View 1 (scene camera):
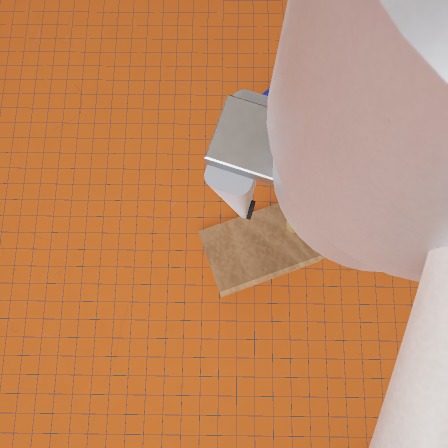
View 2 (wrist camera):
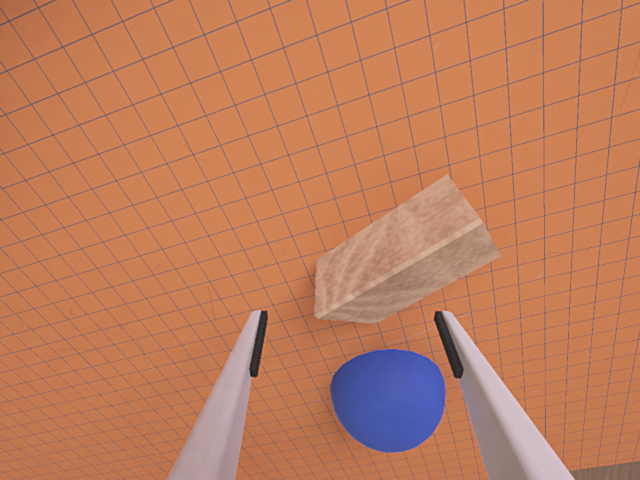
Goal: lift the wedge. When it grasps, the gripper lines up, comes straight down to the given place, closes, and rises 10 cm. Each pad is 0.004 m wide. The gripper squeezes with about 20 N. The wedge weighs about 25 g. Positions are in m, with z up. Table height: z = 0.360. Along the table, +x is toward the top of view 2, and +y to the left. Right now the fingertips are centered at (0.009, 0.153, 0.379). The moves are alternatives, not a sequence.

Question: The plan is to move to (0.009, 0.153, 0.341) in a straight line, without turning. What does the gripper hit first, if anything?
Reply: The wedge

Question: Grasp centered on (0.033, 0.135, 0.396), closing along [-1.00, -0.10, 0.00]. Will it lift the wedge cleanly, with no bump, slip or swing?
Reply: No.

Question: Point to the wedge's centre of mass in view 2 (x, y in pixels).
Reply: (403, 262)
